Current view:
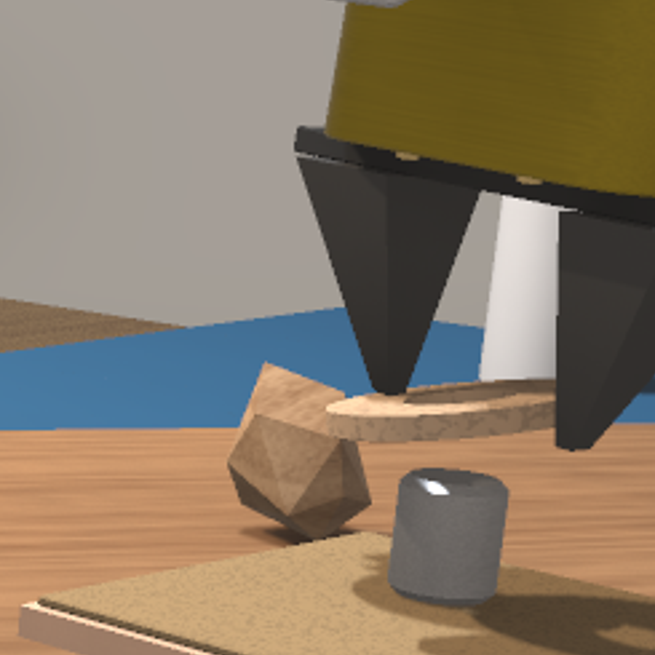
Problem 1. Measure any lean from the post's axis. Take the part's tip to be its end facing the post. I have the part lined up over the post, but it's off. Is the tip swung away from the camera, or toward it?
Toward the camera.

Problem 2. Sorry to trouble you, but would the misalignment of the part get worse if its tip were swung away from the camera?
No

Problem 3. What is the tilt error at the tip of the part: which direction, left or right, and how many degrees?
Right, 10.5°
